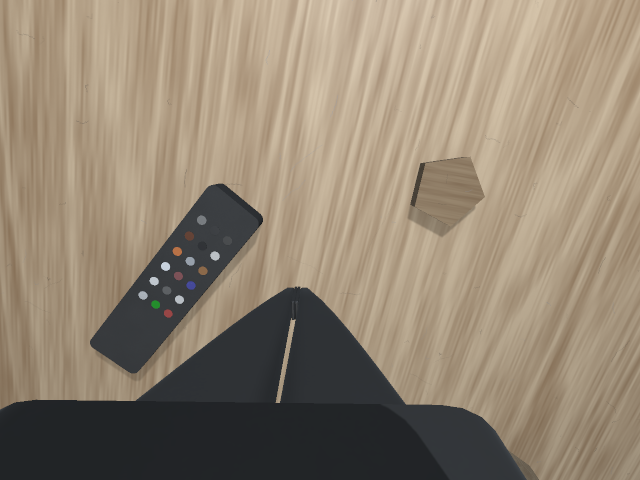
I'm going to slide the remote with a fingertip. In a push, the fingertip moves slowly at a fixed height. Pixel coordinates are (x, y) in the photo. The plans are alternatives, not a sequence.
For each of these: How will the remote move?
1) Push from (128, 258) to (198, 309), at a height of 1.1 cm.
It slides, and turns counterclockwise by about 30° (seen from above).
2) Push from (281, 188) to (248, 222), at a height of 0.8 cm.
It slides along with almost no turn.
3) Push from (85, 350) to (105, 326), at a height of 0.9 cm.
It slides along with almost no turn.
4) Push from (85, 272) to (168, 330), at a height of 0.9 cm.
It slides, and turns counterclockwise by about 30° (seen from above).
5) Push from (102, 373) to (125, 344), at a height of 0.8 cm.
It slides along with almost no turn.
